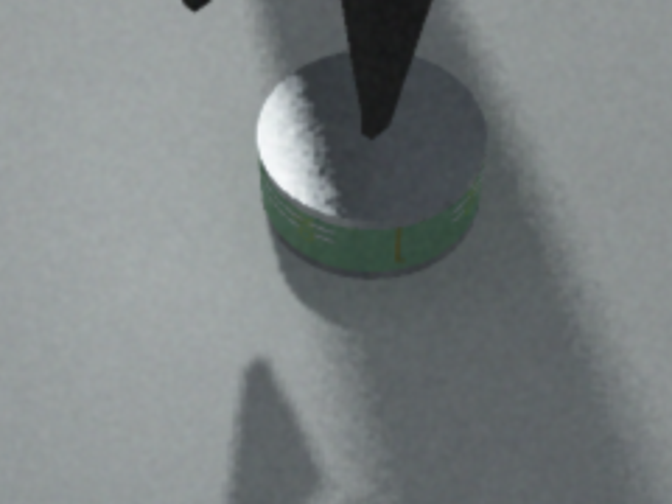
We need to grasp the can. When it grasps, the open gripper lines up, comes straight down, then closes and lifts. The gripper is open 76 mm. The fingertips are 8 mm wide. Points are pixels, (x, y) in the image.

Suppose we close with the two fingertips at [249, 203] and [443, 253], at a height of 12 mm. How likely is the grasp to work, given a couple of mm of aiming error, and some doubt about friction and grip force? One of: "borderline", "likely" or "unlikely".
borderline
